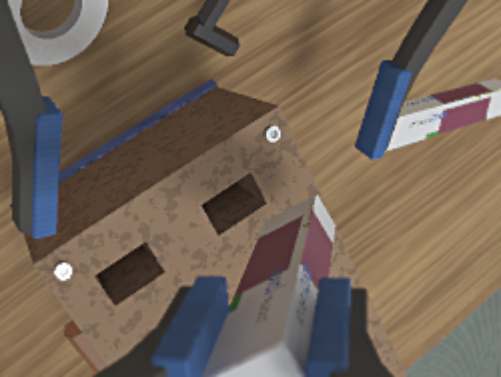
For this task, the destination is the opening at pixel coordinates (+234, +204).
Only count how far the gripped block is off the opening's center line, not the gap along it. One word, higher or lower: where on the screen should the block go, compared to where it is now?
higher

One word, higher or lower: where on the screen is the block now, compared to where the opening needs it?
lower

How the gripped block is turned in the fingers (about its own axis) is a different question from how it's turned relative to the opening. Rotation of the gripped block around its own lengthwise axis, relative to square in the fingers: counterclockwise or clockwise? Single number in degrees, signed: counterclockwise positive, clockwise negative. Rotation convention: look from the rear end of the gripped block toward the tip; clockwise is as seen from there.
29
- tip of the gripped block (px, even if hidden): (300, 222)
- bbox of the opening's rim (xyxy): [200, 172, 267, 236]
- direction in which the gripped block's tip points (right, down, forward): [0.03, -0.25, 0.97]
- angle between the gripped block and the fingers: 0 deg
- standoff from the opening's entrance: 13.9 mm
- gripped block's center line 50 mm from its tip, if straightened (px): (414, 289)
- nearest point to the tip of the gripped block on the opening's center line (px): (255, 218)
